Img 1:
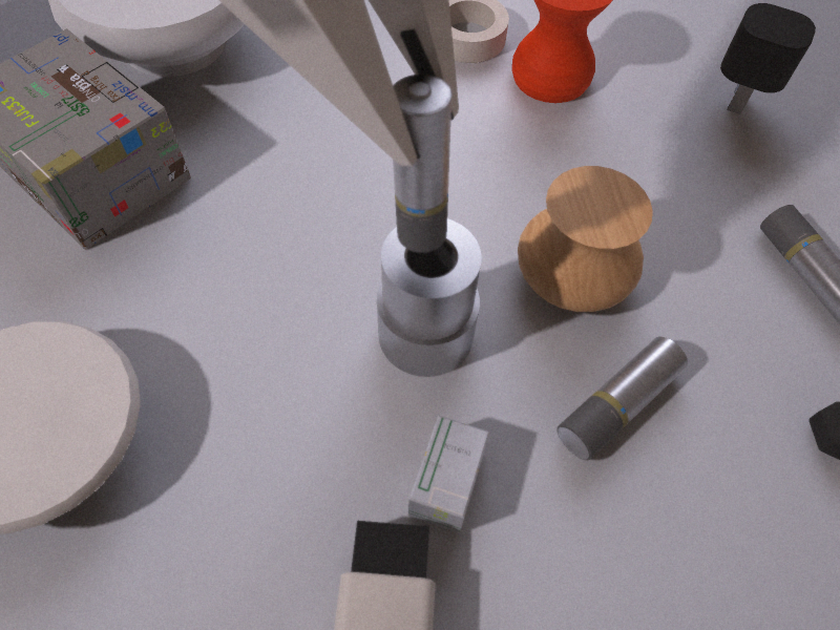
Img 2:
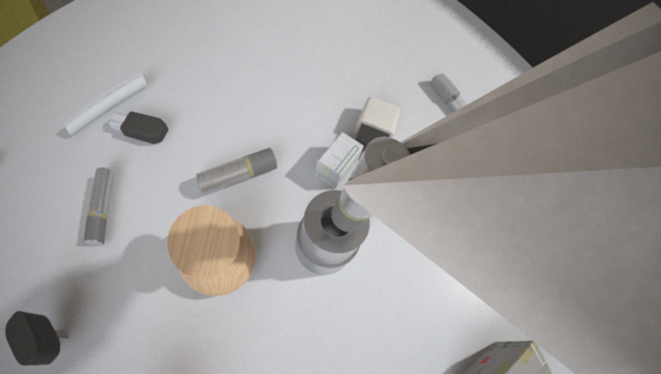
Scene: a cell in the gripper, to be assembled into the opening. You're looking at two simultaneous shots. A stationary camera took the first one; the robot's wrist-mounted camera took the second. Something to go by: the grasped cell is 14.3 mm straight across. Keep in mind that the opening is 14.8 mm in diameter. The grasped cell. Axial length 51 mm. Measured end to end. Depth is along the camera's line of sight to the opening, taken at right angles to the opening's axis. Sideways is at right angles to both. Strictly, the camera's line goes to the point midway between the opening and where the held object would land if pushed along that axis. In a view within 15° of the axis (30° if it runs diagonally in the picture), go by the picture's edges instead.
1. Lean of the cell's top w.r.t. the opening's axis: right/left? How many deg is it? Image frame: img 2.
Right, 2 degrees
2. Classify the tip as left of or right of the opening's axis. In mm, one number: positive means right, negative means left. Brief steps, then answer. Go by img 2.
Tip at (348, 215), opening at (337, 220)
Gap along the axis ≈ 10.2 mm
Pushed straight in, it lands at (343, 223)
Its miss has a component of 6.8 px right
Scale that way ≈ 2.24 px/mm
Offset = 6.8 / 2.24 = 3.0 mm
Answer: +3.0
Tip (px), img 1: (422, 233)
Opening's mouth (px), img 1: (431, 255)
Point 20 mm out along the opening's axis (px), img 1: (434, 213)
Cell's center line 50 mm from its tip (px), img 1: (420, 93)
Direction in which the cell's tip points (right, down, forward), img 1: [0.01, 0.53, 0.85]
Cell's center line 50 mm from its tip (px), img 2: (389, 158)
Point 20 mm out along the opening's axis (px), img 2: (345, 203)
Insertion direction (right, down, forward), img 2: [-0.15, 0.43, 0.89]
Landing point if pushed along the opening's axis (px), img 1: (421, 254)
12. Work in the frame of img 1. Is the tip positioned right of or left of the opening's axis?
Left
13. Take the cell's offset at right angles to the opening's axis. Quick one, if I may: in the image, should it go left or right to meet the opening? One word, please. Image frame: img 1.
right
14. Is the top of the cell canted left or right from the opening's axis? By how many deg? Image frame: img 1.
Left, 2 degrees
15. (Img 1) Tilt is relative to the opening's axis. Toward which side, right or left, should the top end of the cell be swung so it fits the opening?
right
